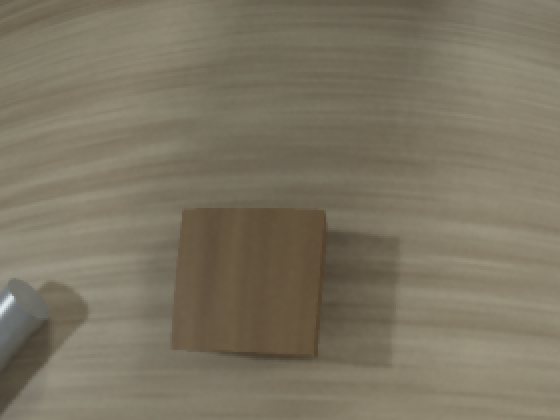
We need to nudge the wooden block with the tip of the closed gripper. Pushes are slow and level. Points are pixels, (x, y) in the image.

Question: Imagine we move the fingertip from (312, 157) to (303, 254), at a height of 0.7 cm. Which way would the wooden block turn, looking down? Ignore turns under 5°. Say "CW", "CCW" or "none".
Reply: CW
